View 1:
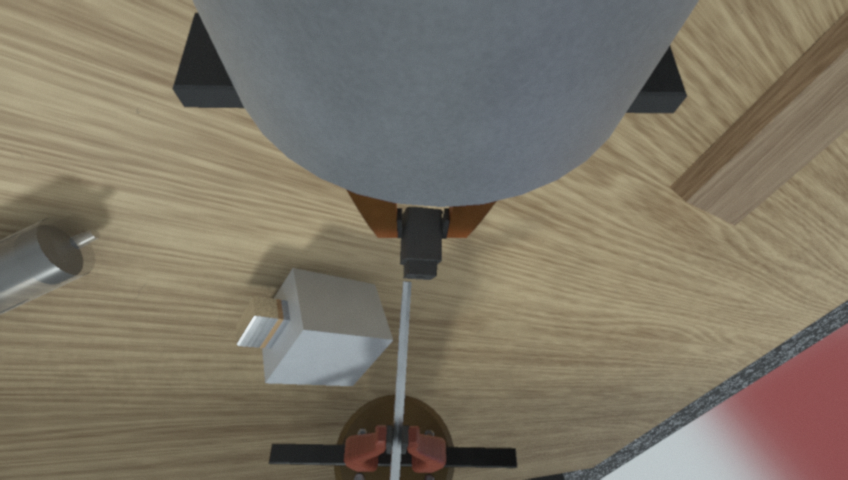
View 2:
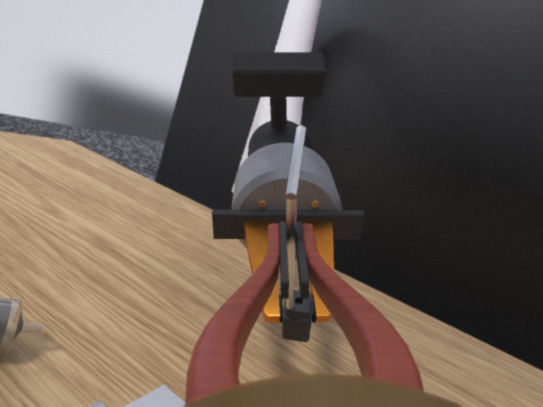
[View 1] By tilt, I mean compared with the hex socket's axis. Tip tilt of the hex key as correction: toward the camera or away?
As correction, the tip should be tilted 8.1° away from the camera.

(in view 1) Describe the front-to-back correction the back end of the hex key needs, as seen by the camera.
Leaning toward the camera

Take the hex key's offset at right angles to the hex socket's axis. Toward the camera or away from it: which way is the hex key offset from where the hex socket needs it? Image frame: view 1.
Away

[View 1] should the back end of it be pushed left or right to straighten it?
right

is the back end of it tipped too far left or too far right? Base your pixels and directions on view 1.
left

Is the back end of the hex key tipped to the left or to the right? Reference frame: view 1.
left

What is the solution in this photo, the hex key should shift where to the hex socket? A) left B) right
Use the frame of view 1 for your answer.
B
